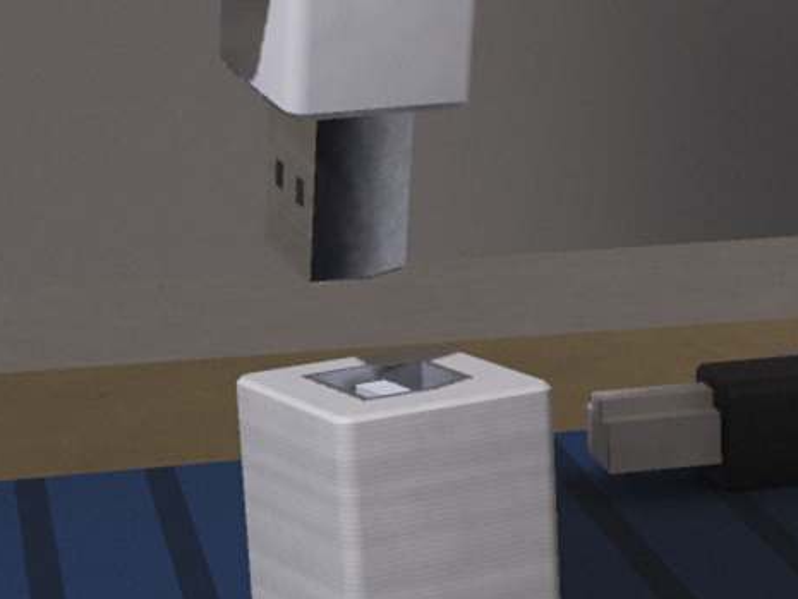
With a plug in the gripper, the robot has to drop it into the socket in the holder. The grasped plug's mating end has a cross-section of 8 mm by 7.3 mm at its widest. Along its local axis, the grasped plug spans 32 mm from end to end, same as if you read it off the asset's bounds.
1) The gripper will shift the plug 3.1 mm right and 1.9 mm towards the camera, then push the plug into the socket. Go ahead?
Not yet. Swing the plug's back end 6° left and 11° away from the camera, pivoting on its tip. Turn it 4° counterclockwise, as seen from its back end. Then make that move, and push it straight in.

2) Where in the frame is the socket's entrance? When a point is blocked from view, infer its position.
[391, 378]

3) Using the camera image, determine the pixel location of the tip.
[337, 259]

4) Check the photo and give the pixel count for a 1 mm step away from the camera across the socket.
3.2

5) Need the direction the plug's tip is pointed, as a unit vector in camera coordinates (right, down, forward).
[-0.07, 0.88, 0.47]

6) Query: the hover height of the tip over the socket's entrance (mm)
7.9 mm

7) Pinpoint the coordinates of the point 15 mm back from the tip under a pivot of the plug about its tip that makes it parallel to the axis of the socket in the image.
[323, 31]

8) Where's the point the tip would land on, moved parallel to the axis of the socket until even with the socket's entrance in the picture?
[344, 375]
